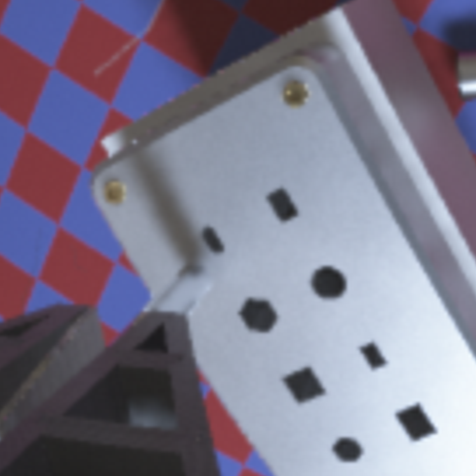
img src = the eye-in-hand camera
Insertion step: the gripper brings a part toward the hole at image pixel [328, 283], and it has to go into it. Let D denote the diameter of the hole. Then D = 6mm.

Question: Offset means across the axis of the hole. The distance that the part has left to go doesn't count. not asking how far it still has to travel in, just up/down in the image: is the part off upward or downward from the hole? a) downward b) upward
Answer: b
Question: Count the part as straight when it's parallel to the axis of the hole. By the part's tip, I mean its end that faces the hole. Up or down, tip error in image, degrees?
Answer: Down 4°
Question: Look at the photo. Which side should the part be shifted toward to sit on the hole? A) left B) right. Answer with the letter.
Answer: B
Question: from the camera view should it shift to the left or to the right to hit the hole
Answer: to the right
